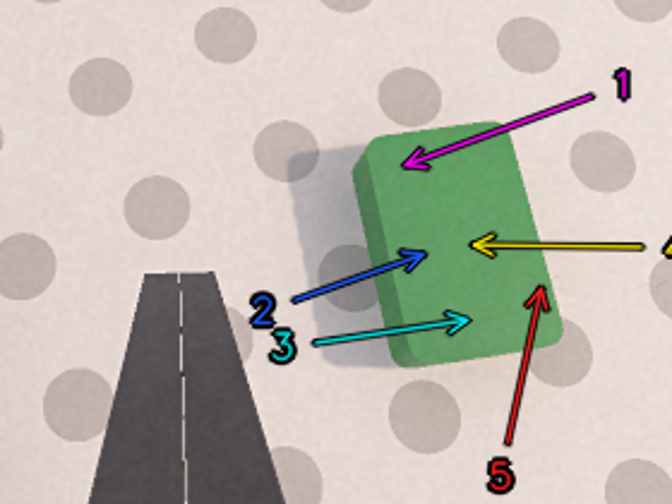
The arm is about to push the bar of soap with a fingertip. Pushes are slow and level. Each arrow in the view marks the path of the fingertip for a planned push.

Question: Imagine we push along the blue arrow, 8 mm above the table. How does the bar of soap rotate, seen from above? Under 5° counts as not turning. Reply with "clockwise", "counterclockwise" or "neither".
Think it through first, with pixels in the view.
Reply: The push goes from (294, 300) to (422, 254).
In the view, it goes mostly right.
The center of mass is at (450, 245). Projected to the push's height, it's at (446, 247).
The push's line passes through the center of mass.
Pushing right, through the center of mass, slides it with almost no turn.
Answer: neither
